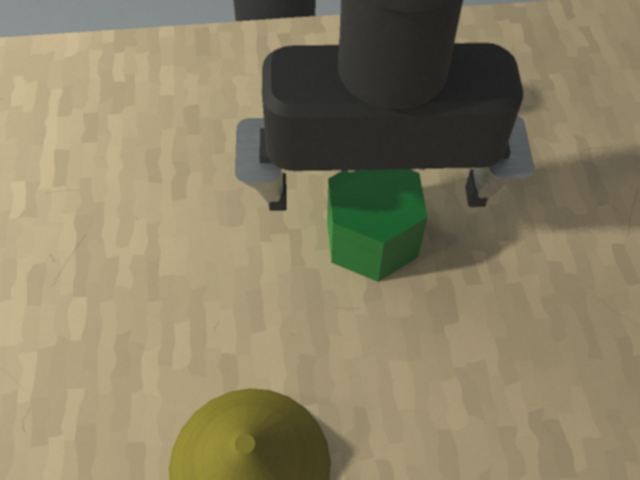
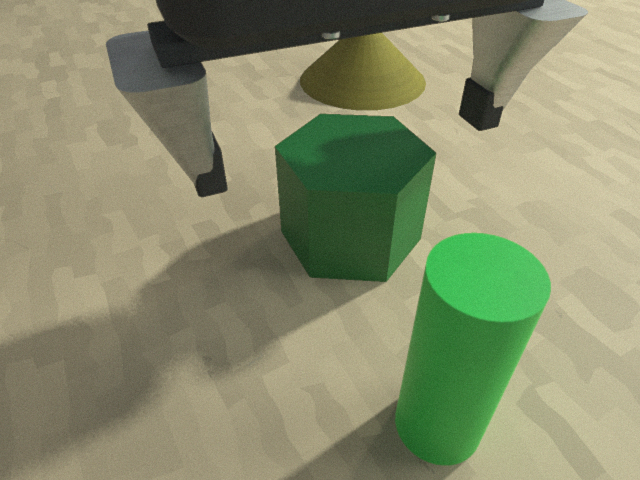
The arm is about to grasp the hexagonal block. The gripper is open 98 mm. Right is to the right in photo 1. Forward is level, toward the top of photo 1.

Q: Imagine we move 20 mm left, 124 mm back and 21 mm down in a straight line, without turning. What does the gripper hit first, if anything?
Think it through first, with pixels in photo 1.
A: Path of the gripper's tip: (376, 198) to (343, 432)
Height above the table: 42 mm to 21 mm
After 112 mm, a finger hits the cone at (244, 418).
Answer: The cone
